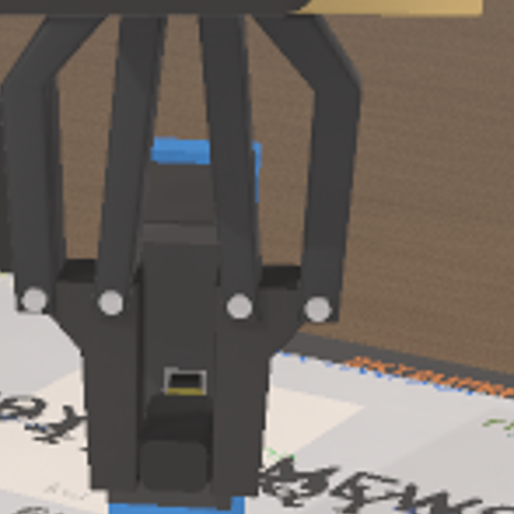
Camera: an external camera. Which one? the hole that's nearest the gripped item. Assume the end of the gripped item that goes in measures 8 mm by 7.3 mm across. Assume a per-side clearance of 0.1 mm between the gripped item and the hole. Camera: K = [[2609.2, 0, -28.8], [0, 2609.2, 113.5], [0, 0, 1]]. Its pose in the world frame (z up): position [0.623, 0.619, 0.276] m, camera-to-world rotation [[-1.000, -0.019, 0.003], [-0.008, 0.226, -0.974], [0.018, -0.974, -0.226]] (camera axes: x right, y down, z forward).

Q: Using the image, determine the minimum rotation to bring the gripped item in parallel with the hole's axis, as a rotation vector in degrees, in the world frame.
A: [-3, 0, 1]
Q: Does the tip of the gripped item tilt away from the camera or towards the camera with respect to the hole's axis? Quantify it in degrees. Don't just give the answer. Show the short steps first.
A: If it were straight, the gripped item would be seen about 19° from end-on
It's seen about 16° from end-on
Its tail end leans 19 - 16 = 3° towards the camera, so its tip points away from the camera
Answer: Away, 3°
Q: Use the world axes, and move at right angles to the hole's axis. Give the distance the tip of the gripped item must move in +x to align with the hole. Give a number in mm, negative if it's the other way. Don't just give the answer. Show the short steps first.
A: Move right ≈ -0.7 mm, along [-0.99, 0.11, -0.06]
Move away from the camera ≈ -0.1 mm, along [0.06, -0.01, -1.00]
x: -0.7 × -0.99 + -0.1 × 0.06 = 0.7 mm
Answer: 0.7
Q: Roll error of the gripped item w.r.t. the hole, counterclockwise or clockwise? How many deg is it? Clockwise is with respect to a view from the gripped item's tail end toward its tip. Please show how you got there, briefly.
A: Across its tip, its midline runs from [167, 404] to [205, 405]
Matched to the hole, that would run from [167, 403] to [205, 406]
So it's rolled about 1° counterclockwise
Answer: Counterclockwise, 1°
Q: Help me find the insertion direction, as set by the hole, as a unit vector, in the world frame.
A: [-0.11, -0.99, 0.00]
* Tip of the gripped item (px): [186, 404]
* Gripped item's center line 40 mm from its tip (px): [175, 460]
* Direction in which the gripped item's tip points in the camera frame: [0.14, -0.17, 0.98]
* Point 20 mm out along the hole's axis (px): [181, 419]
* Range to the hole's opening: 57.1 cm
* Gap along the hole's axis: 10.2 mm
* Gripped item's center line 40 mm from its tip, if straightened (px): [179, 471]
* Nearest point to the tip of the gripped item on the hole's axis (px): [183, 404]
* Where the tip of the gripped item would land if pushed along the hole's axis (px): [187, 389]
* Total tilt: 3°
